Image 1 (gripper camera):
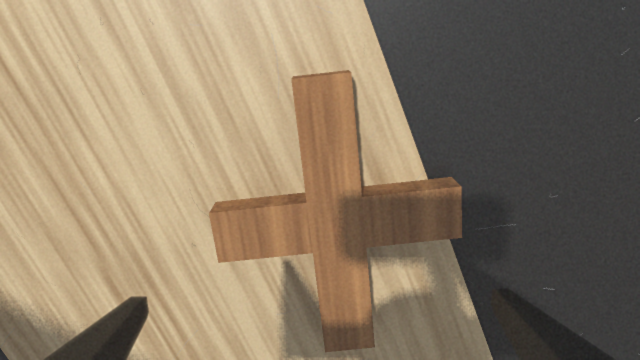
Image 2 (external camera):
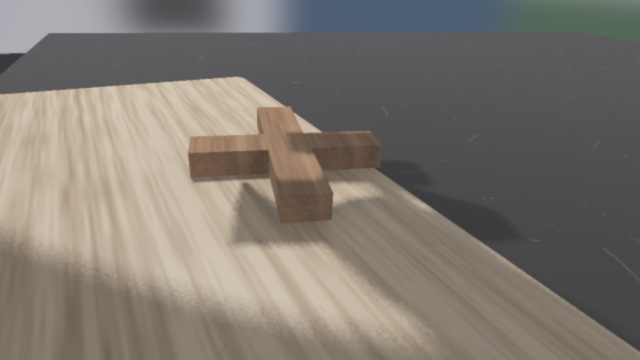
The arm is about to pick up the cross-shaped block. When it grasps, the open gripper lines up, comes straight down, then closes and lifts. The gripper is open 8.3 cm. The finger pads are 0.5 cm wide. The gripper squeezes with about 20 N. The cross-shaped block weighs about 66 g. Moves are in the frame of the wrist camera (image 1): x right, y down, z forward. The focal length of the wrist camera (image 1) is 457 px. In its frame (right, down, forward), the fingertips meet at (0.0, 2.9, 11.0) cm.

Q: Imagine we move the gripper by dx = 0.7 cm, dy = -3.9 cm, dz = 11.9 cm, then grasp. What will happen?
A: It's held firmly, and lifts cleanly.

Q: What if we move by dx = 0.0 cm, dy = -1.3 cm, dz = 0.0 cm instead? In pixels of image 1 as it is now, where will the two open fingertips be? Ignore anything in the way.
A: (147, 248) and (491, 241)

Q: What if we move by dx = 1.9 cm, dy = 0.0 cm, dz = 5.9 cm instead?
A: (258, 260) and (482, 256)

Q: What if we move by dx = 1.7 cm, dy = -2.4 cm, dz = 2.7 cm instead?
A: (239, 198) and (515, 192)

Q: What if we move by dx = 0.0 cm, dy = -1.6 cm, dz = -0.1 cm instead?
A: (144, 238) and (492, 231)
